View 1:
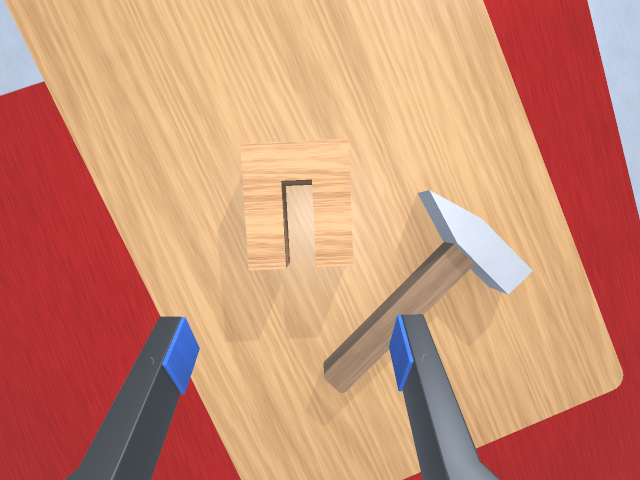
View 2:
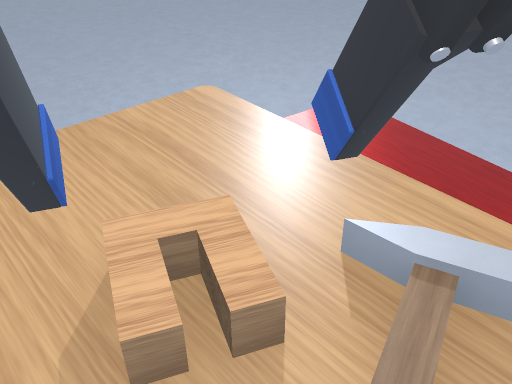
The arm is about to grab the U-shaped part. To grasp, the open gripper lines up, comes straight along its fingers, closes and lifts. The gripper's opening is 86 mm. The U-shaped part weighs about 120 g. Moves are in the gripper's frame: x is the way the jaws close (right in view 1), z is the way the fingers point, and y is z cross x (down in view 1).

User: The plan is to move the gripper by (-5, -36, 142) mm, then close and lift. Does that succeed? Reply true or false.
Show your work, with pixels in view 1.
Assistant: Open fingertips: (234, 133) and (353, 133)
Their height above the table: 32 mm
Way in: clear.
The fingers overlap it by 11 mm from their tips.
Width at the pads: 78 mm
Once gripped, the pads press on it head-on.
Weight: about 120 g
Center of mass: (298, 202)
The pads can hold that.
Answer: true

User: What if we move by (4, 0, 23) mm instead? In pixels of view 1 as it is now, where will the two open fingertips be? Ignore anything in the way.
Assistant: (217, 291) and (391, 290)

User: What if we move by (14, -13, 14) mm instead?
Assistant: (226, 286) and (421, 285)
